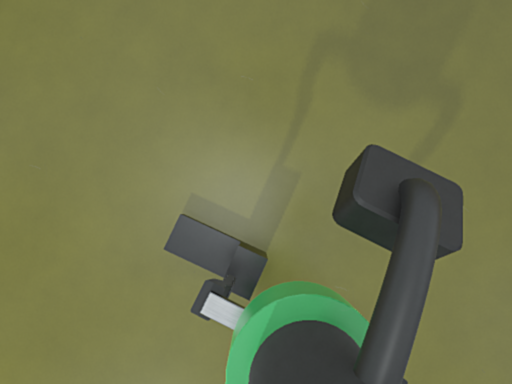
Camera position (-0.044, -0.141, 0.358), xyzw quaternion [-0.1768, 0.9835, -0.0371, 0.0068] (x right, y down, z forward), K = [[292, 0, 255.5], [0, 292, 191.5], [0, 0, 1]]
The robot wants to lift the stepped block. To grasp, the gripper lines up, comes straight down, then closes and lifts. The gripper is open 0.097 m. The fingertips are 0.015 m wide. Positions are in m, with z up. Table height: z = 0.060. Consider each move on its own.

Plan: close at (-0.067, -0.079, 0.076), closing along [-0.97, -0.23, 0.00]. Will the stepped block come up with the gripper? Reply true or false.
true

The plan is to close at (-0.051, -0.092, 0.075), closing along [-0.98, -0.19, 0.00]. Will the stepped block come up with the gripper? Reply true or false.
true

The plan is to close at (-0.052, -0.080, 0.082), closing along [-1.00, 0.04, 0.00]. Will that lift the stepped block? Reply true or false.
true

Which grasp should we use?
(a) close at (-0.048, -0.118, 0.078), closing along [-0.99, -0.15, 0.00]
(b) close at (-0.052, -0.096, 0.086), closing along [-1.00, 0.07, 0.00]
(b)

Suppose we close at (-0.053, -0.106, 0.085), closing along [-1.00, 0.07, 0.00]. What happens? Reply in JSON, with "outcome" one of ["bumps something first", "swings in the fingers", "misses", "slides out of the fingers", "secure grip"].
{"outcome": "secure grip"}

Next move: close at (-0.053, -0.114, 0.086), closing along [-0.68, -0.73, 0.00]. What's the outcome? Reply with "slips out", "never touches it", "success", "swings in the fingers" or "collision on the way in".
slips out

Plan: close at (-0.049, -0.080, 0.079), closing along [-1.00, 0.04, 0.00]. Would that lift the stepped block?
Yes.
